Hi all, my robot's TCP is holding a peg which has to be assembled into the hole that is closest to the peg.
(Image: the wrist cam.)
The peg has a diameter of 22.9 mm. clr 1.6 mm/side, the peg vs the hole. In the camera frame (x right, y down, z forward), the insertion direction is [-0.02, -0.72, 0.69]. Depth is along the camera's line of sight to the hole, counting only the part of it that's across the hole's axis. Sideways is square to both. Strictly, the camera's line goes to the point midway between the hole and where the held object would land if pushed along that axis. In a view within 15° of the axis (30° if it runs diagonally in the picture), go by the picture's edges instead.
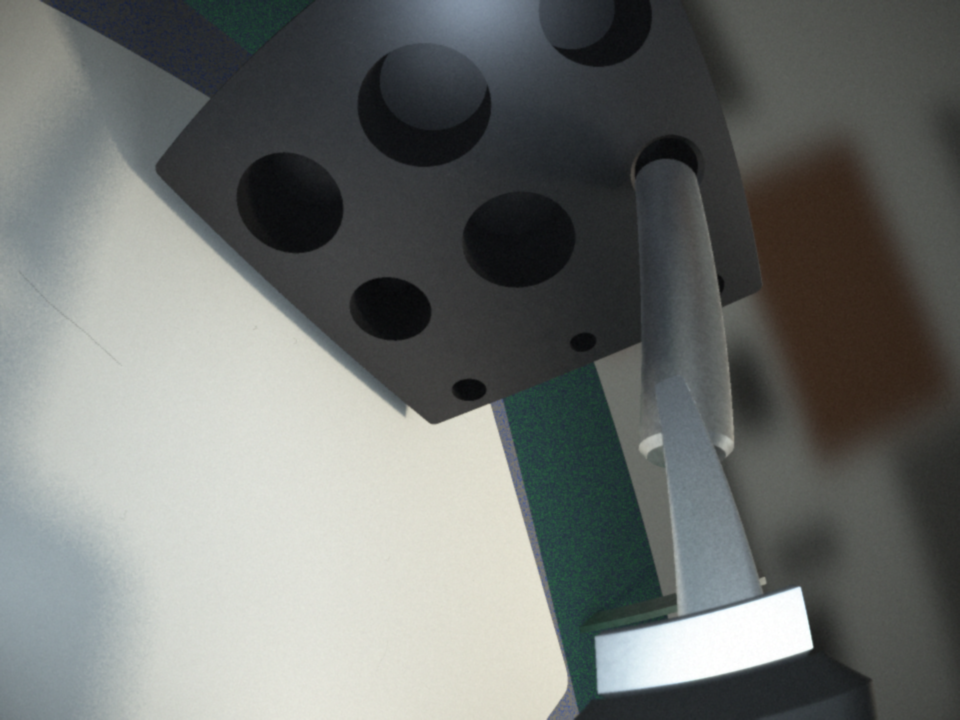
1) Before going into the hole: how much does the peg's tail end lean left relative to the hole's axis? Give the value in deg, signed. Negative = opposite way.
18.0
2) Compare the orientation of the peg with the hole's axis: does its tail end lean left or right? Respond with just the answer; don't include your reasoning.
left
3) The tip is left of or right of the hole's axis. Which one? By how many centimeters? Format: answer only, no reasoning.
0.3 cm left
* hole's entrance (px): (668, 172)
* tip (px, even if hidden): (665, 181)
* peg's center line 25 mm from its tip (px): (672, 227)
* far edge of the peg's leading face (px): (679, 198)
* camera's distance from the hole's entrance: 17.8 cm
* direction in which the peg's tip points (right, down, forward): [0.19, -0.85, 0.49]
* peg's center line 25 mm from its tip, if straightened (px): (692, 215)
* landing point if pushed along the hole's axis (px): (660, 175)
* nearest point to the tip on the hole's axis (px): (674, 178)
